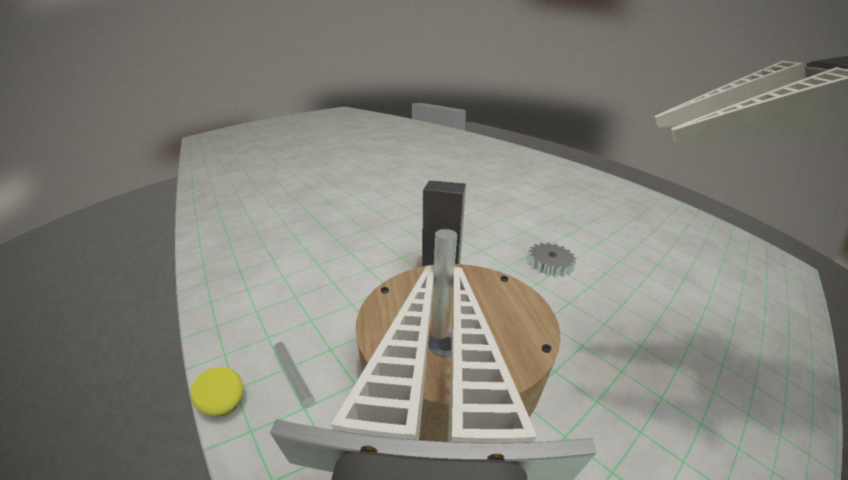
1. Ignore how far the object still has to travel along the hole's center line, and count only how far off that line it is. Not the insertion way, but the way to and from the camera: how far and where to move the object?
2.7 mm farther from the camera

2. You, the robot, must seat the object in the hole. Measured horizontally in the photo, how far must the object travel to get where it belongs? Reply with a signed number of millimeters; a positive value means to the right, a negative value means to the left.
+4.3 mm
